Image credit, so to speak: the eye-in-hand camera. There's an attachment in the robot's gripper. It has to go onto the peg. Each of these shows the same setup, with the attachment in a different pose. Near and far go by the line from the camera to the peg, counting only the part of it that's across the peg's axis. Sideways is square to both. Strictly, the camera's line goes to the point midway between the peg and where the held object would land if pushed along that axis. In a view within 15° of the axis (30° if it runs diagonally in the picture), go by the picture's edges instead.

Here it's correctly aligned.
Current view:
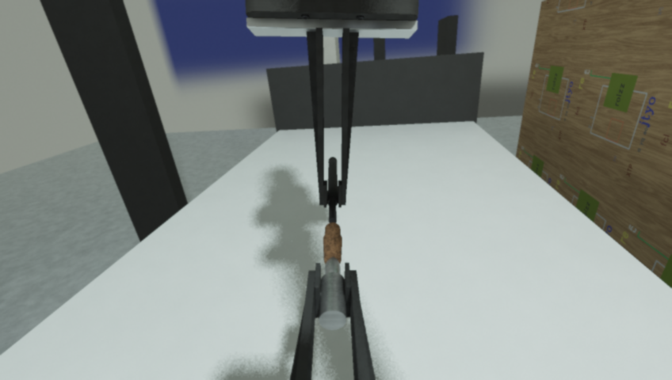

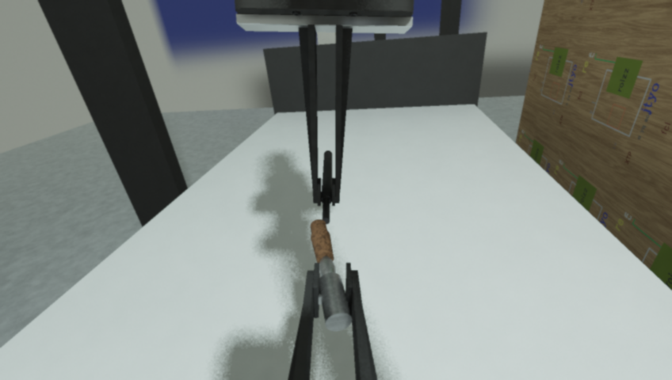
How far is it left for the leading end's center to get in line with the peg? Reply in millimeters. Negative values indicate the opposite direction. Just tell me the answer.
-5
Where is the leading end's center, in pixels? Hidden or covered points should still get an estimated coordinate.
(318, 225)

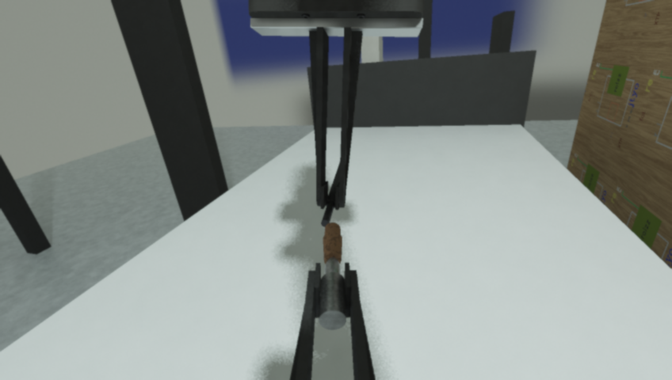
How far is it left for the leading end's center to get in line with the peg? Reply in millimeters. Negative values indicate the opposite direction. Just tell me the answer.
+6
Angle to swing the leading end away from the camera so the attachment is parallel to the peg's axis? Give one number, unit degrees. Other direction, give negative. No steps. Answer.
-2
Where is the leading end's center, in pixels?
(332, 228)

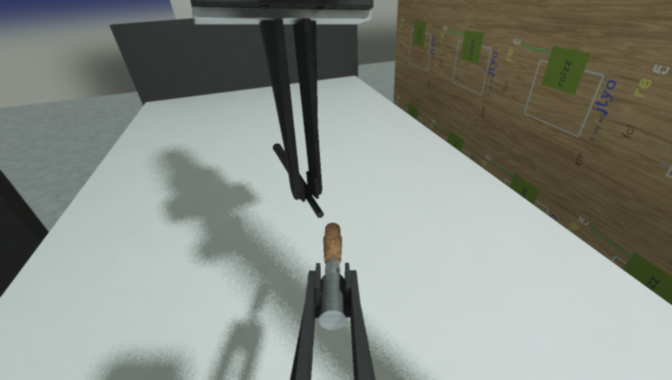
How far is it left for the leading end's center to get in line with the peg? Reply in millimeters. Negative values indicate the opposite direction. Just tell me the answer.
+2
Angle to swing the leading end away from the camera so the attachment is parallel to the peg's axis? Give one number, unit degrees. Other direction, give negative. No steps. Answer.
-18
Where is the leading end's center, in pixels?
(332, 228)

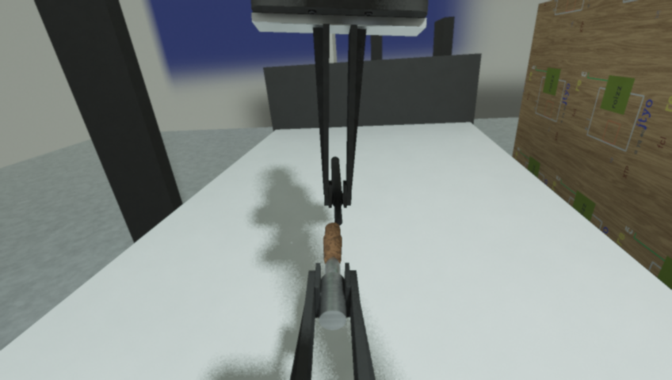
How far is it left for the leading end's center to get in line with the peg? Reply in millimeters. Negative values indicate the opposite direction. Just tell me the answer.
-4
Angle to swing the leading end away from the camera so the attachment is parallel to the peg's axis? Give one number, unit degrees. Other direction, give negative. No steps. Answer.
0
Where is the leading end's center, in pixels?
(332, 228)

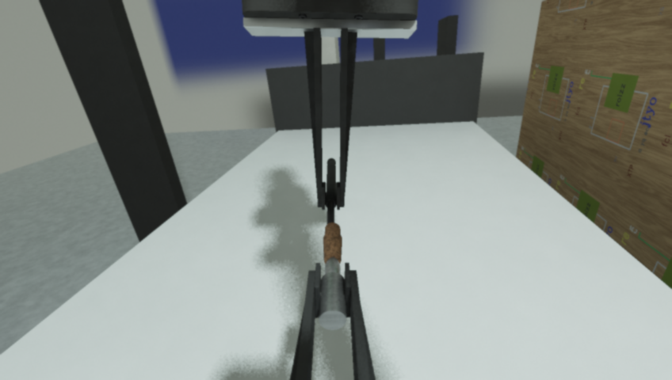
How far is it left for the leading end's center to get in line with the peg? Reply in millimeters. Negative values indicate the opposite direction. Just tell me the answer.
+1
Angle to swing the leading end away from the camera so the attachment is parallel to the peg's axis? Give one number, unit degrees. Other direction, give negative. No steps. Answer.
0
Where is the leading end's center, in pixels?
(332, 228)

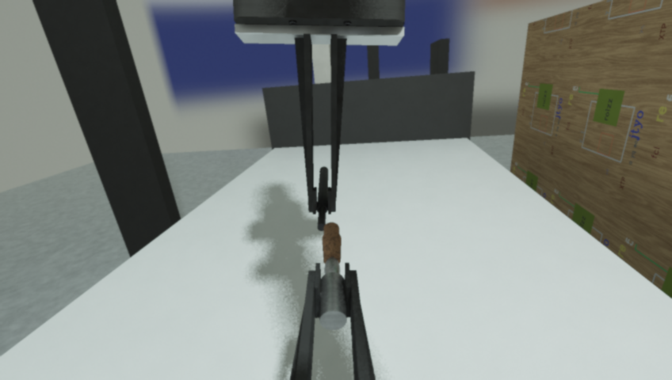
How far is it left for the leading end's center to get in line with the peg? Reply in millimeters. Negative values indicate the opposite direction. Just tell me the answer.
+7
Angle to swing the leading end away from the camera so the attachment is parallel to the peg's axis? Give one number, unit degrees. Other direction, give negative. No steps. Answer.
+4
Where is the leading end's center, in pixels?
(331, 228)

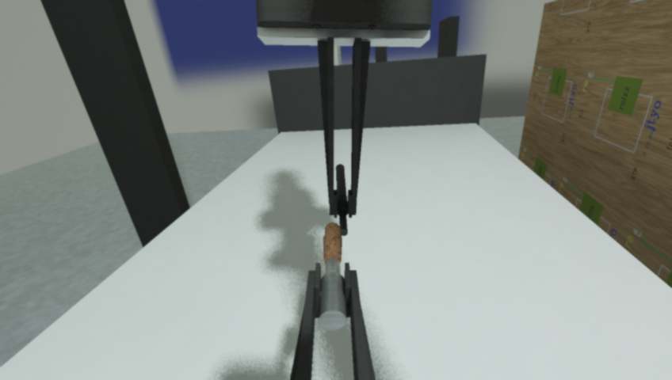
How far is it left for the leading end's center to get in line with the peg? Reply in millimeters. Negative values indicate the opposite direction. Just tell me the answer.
-7
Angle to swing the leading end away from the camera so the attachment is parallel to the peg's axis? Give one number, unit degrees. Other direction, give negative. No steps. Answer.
0
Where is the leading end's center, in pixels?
(332, 228)
